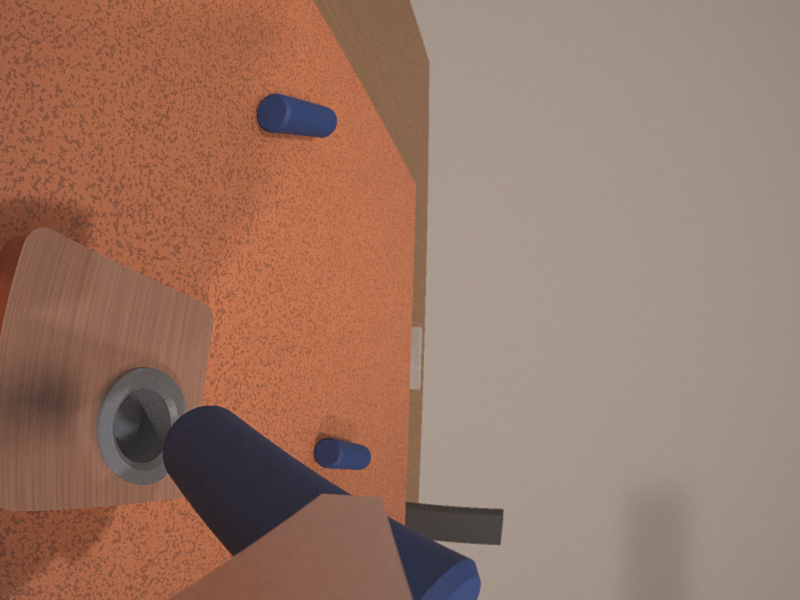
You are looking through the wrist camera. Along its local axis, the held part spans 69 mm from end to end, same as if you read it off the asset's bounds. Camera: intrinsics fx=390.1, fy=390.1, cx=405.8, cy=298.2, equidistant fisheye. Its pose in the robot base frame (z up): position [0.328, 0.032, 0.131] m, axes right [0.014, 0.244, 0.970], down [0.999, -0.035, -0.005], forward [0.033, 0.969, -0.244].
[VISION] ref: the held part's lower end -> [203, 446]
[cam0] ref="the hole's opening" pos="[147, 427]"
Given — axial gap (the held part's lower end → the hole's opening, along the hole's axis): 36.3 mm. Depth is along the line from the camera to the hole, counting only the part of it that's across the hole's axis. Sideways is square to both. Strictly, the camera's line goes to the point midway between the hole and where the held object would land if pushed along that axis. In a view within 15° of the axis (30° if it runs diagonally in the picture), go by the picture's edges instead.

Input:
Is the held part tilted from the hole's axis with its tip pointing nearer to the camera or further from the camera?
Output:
further
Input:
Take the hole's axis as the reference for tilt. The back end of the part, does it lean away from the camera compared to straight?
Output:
No
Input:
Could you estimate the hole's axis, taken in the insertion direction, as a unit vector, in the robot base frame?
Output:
[0.00, 0.00, -1.00]
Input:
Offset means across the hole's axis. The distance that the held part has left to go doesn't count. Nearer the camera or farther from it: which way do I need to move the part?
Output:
Farther from it.
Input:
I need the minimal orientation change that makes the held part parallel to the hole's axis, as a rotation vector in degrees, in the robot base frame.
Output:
[-24, -7, 0]
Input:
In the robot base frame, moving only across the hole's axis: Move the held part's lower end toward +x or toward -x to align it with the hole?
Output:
+x
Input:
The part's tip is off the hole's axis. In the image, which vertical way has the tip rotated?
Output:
Up
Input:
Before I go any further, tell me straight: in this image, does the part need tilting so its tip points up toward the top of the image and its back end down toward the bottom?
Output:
No
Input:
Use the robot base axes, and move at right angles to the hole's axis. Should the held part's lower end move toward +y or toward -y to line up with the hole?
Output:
+y
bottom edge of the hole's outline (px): [140, 464]
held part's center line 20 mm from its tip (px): [242, 485]
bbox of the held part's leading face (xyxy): [167, 410, 236, 479]
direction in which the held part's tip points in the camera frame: [-0.78, -0.13, 0.61]
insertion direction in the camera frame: [-0.97, 0.01, 0.24]
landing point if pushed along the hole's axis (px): [121, 420]
